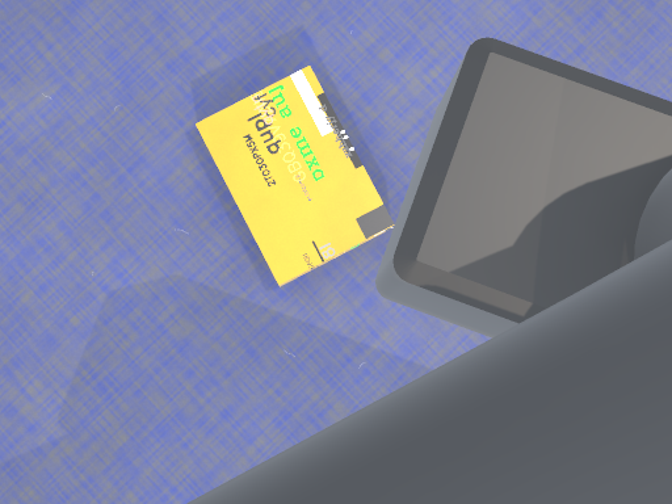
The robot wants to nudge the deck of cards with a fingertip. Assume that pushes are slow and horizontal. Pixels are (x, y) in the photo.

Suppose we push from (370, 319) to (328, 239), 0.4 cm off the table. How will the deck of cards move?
It slides along with almost no turn.
